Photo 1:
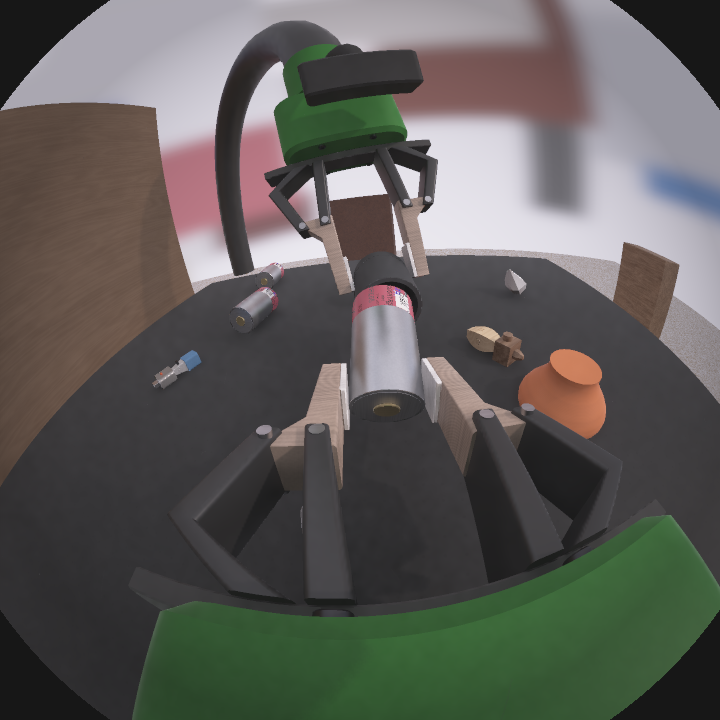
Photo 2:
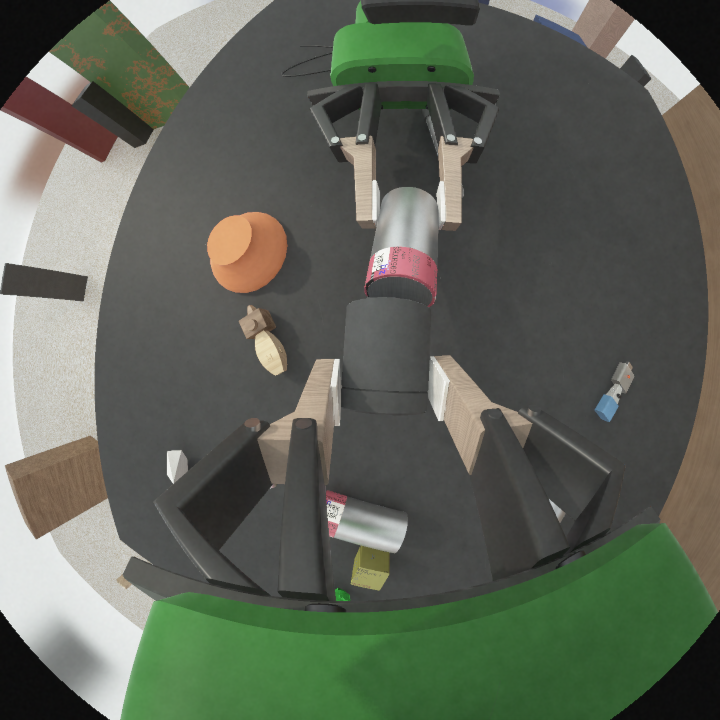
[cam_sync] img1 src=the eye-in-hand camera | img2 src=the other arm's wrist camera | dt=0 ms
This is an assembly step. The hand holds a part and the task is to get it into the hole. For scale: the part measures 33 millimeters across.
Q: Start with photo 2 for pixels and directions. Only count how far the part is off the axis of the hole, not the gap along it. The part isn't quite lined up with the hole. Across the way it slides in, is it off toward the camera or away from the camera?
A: toward
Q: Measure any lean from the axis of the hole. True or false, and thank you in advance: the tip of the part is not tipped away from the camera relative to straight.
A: True
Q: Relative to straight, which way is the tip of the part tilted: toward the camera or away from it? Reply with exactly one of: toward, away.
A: toward
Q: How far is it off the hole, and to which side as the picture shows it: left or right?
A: 5 mm to the right
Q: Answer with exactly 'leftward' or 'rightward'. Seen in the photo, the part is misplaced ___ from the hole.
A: rightward
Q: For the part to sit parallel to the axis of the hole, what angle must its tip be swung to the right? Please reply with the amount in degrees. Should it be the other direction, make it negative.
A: 5
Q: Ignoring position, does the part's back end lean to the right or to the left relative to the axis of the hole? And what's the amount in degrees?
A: right, 5°
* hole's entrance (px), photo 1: x=389, y=307
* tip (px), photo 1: x=382, y=307
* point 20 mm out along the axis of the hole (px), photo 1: x=395, y=326
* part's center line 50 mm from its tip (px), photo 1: x=386, y=386
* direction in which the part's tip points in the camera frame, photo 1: [0.02, -0.82, 0.57]
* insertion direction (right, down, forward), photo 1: [-0.05, -0.66, 0.75]
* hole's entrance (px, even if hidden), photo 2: x=388, y=309
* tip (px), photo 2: x=399, y=295
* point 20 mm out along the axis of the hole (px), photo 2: x=390, y=269
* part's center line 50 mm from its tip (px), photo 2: x=408, y=220
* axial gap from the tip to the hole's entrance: 6 mm
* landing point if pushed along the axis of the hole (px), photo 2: x=399, y=307
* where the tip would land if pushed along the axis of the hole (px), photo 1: x=381, y=302
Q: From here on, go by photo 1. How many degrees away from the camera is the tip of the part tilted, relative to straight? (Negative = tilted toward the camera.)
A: -12°
